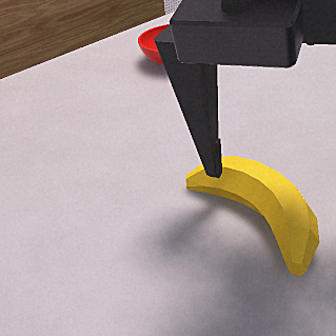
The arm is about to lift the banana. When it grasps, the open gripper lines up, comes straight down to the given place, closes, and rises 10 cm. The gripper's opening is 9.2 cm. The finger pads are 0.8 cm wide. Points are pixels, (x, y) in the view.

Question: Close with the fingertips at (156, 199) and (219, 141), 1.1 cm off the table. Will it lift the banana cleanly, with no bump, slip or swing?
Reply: No.
